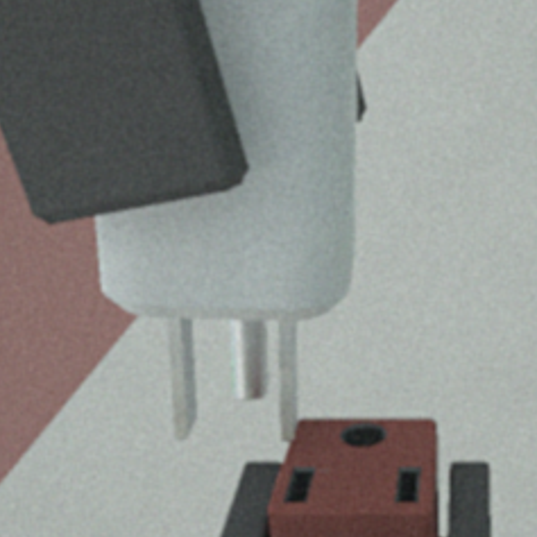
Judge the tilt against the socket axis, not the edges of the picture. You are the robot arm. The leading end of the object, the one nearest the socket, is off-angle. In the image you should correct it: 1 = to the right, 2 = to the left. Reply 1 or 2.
1
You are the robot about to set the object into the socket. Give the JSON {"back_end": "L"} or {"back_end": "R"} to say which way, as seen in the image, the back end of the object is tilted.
{"back_end": "R"}
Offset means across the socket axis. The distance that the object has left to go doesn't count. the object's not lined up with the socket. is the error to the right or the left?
to the left
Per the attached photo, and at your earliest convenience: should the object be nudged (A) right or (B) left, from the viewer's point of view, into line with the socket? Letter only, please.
A
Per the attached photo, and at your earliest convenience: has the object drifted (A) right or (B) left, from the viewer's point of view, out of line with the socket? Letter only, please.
B
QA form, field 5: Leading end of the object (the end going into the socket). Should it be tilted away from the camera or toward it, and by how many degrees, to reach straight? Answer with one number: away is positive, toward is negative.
5°
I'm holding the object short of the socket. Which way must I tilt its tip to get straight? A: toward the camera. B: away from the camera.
B
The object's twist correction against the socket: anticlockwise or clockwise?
The twist correction is clockwise.
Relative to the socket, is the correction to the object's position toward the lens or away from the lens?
Toward the lens
